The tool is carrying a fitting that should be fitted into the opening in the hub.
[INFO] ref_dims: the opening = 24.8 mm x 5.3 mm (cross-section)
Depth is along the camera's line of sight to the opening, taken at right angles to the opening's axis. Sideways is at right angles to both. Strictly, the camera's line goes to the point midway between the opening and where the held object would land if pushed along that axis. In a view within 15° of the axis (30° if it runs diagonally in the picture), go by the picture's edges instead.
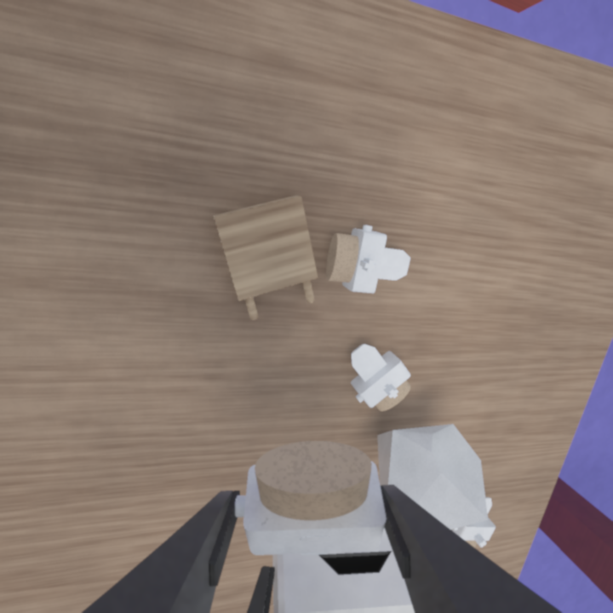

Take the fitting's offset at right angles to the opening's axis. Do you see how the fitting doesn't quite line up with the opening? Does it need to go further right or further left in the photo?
It needs to go further right.
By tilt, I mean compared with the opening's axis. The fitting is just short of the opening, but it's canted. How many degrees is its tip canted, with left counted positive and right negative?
-5°
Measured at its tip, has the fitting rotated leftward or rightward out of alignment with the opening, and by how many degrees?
Rightward, 5°
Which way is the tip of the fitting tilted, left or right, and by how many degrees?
Right, 5 degrees
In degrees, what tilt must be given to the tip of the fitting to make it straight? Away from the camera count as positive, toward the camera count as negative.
-5°
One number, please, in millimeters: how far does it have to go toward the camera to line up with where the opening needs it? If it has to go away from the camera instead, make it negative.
-10.6 mm
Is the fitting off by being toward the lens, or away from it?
Toward the lens, 10.6 mm.
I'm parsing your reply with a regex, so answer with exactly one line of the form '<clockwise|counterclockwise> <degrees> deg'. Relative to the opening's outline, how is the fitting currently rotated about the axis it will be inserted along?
clockwise 3 deg
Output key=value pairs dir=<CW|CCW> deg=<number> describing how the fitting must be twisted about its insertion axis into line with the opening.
dir=CCW deg=3
